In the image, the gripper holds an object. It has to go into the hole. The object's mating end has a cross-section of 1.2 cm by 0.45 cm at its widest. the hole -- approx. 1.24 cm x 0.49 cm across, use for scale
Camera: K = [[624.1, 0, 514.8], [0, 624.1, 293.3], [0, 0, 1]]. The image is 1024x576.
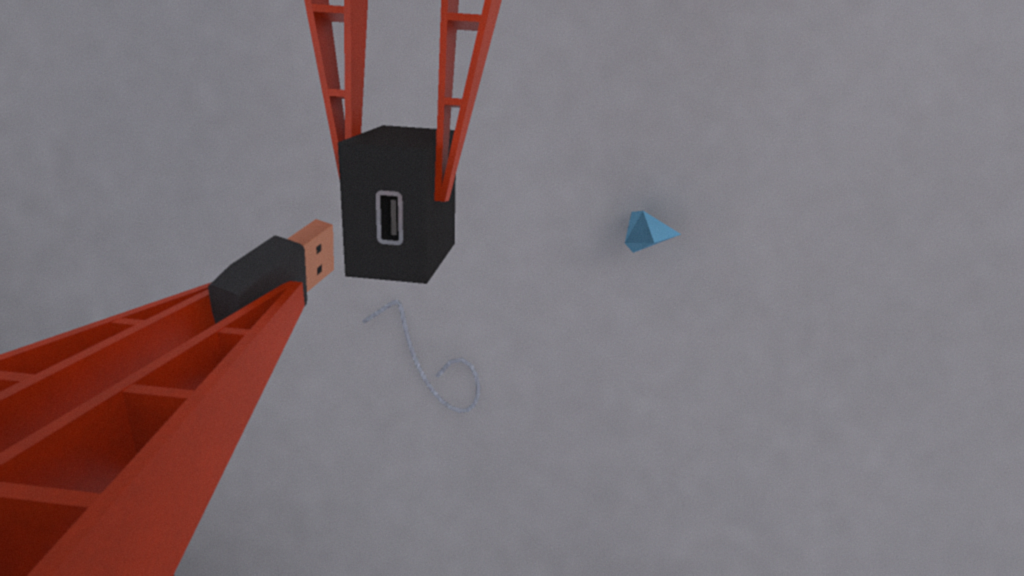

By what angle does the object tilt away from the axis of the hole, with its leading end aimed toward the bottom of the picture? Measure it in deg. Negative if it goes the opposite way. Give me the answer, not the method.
-10

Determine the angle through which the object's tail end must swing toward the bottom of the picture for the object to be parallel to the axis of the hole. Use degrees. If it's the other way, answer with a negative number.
-10

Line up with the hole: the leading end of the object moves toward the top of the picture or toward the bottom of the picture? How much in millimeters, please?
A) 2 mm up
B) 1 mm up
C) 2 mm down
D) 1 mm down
C

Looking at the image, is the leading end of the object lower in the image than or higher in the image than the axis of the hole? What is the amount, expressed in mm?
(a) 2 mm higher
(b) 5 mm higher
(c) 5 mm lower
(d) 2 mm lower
a

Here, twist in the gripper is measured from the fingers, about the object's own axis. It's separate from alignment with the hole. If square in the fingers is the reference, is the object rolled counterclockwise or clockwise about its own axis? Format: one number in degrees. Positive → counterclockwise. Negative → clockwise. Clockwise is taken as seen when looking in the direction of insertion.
-8

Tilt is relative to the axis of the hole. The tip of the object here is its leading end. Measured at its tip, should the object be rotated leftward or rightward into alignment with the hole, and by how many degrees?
Leftward, 13°

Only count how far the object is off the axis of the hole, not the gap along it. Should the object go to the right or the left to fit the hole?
It should go to the right.

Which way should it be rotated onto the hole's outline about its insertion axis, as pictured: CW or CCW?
CCW

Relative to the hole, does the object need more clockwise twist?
No.

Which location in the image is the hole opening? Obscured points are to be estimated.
[389, 218]

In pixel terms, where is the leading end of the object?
[325, 244]

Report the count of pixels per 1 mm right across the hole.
3.6

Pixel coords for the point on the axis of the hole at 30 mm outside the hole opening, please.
[349, 252]

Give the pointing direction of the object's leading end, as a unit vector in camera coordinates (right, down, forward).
[0.33, -0.50, 0.80]

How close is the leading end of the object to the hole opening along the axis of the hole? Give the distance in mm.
31 mm

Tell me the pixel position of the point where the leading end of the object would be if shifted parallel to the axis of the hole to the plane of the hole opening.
[370, 210]

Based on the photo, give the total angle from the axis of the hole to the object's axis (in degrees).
16 degrees
